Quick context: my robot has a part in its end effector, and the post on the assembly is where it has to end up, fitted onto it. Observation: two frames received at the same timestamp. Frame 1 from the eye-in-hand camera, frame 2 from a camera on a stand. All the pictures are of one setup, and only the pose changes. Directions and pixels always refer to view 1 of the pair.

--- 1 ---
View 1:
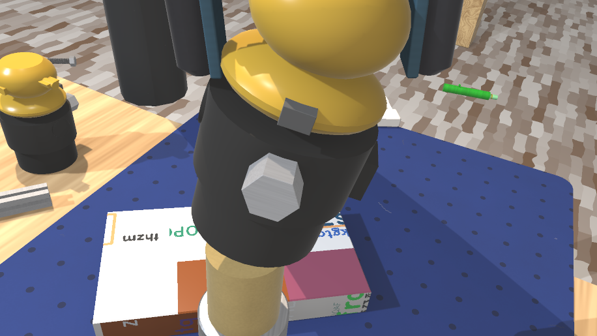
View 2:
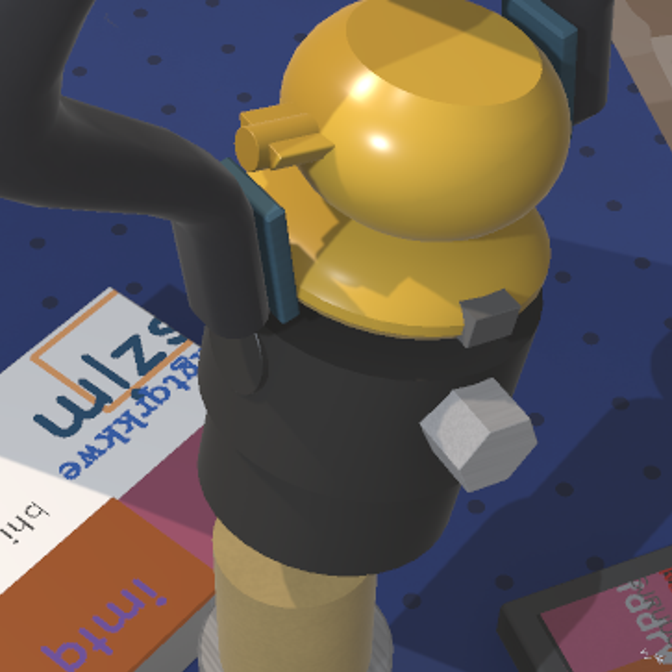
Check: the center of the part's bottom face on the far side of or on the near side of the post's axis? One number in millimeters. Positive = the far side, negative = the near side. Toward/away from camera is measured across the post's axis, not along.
-3.2
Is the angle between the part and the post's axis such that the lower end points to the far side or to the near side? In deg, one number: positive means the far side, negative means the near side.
+1
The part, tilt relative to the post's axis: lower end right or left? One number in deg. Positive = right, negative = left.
-12
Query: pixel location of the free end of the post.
(246, 247)
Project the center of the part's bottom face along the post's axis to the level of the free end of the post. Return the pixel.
(254, 255)

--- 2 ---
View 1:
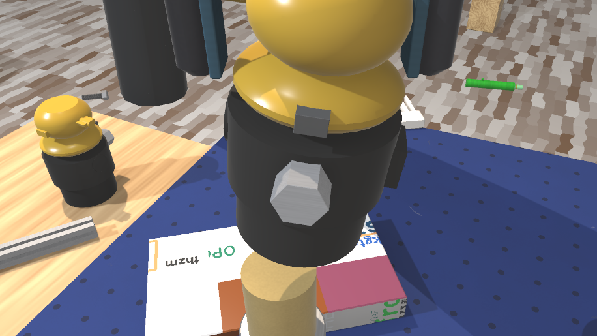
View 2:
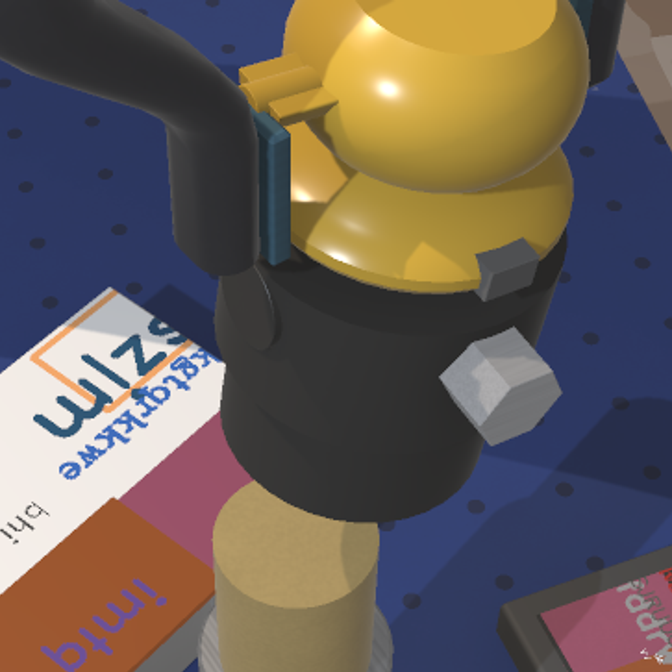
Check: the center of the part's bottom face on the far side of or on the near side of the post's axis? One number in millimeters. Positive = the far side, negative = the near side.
-3.1
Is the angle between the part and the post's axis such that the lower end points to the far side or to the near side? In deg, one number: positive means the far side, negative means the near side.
+3
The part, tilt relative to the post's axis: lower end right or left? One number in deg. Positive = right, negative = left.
-7
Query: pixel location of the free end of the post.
(278, 270)
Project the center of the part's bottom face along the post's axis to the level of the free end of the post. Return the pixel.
(301, 276)
